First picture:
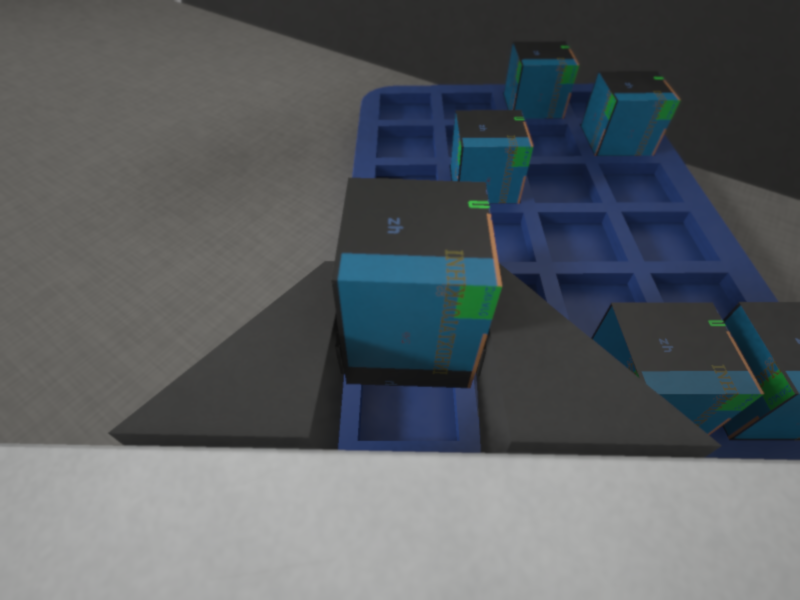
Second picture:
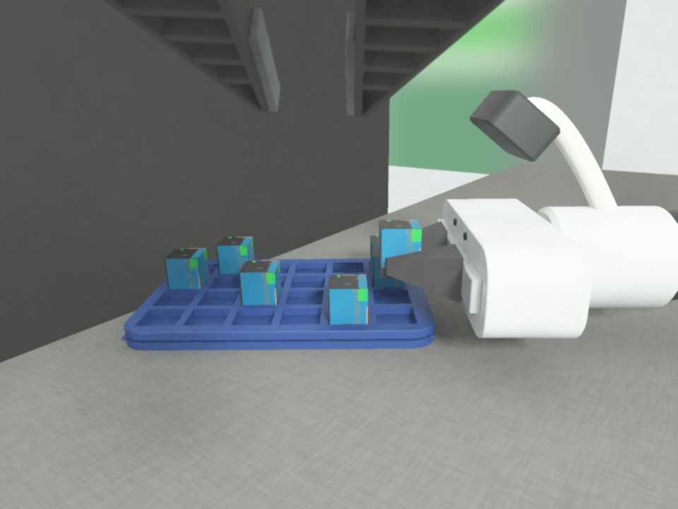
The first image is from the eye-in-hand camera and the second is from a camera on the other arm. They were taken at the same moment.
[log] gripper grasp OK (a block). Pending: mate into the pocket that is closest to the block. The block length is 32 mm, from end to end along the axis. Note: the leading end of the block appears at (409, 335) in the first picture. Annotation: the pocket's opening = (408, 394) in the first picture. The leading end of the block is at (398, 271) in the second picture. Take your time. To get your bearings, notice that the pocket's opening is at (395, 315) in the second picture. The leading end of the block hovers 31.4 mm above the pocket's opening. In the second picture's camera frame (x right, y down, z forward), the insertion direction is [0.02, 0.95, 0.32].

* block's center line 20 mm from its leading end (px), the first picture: (413, 274)
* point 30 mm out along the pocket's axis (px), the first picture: (408, 332)
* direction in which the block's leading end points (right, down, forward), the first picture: [-0.02, 0.63, 0.78]
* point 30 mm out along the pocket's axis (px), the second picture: (396, 273)
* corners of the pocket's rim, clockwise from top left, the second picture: (374, 307), (412, 306), (417, 323), (376, 324)
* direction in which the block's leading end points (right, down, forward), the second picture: [0.02, 0.96, 0.28]
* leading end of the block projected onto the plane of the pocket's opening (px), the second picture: (397, 315)
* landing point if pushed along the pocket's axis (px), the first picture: (408, 399)

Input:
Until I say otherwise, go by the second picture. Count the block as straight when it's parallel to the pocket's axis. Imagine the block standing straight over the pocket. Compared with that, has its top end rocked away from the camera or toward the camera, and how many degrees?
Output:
Away from the camera, 2 degrees.

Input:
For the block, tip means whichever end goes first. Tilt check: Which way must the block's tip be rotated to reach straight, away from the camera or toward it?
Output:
The tip must be rotated 2° away from the camera.

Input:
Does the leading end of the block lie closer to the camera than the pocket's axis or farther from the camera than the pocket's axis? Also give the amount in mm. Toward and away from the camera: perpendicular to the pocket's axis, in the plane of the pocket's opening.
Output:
0.3 mm farther

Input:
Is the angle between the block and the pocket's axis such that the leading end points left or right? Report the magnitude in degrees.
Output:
0°

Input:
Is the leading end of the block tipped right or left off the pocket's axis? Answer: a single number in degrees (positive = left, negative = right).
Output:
0
